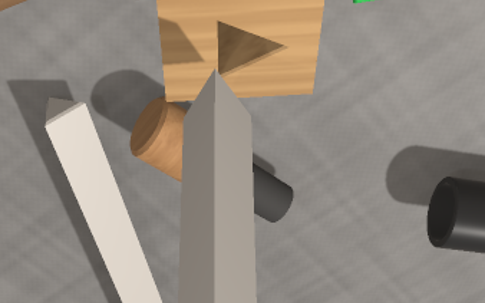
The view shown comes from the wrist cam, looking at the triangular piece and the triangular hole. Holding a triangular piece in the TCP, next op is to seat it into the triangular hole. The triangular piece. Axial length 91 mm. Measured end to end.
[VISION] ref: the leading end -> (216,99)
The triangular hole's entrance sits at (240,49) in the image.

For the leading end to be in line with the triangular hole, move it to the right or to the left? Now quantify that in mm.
4.8 mm right
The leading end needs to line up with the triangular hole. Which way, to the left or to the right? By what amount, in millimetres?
4.8 mm right
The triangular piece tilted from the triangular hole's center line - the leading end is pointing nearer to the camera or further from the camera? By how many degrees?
11 degrees further
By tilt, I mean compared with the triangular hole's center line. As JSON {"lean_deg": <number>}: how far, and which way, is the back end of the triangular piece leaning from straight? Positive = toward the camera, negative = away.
{"lean_deg": 11}
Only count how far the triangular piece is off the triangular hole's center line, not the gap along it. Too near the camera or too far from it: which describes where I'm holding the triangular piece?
Too far from it.
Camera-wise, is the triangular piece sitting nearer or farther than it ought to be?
farther
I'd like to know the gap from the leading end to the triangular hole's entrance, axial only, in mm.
9.0
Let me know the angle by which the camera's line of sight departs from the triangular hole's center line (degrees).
48
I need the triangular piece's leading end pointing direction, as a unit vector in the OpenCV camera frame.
[0.00, -0.84, 0.54]
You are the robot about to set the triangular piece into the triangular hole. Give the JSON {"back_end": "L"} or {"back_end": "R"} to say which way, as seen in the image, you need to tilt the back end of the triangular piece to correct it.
{"back_end": "R"}
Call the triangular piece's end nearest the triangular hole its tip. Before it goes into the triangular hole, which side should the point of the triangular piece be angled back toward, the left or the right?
It should be angled back toward the left.
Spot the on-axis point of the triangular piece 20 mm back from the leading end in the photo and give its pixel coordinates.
(216,182)
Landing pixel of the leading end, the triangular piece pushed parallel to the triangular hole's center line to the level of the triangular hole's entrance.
(213,58)
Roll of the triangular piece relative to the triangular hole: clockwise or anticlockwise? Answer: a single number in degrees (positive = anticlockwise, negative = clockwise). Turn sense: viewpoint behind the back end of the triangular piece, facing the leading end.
-29
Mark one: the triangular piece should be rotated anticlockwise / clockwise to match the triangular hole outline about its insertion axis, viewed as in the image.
anticlockwise
